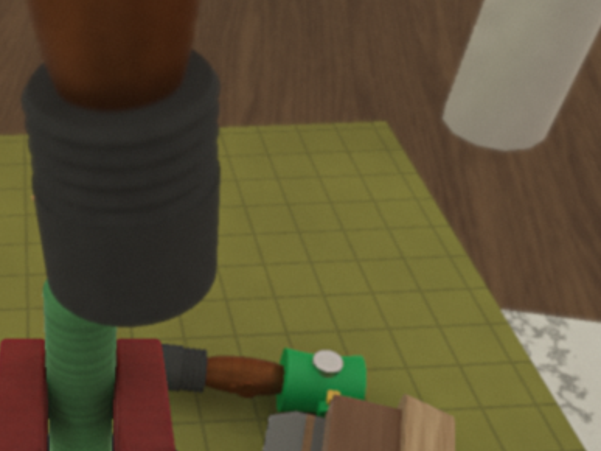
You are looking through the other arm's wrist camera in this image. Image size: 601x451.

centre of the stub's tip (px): [80, 288]
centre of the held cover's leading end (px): [131, 269]
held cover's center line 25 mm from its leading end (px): [117, 63]
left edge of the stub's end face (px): [42, 287]
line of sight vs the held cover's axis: 49°
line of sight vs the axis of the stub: 49°
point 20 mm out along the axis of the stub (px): [80, 156]
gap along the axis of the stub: 11 mm
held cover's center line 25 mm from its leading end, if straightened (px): [143, 59]
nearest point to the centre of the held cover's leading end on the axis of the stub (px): [80, 222]

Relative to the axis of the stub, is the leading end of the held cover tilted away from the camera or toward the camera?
away

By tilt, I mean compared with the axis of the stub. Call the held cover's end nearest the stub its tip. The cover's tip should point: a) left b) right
a

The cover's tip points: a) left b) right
b

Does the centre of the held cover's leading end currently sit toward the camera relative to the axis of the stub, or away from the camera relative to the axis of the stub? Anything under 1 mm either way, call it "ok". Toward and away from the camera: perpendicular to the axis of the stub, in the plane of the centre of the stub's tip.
toward

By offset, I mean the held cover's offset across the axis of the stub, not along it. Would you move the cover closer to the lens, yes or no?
No
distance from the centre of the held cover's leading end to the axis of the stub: 11 mm
